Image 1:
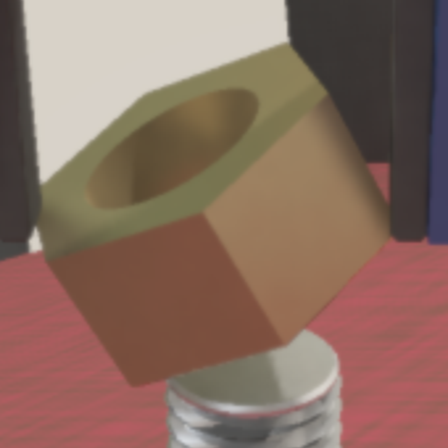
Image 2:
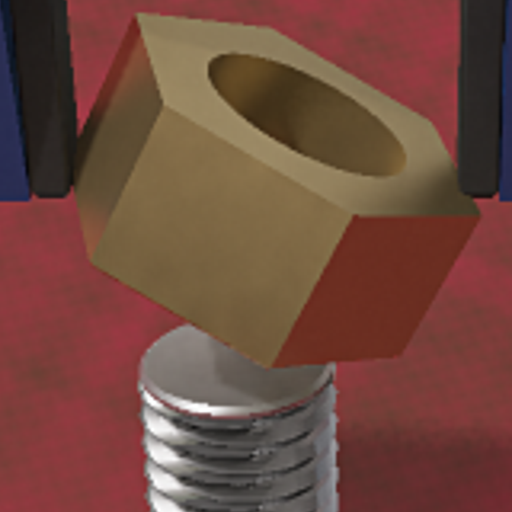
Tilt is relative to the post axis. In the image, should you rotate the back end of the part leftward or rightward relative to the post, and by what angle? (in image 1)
Rightward, 27°

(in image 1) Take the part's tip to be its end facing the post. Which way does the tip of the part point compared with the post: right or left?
Right

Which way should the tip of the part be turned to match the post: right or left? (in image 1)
Left
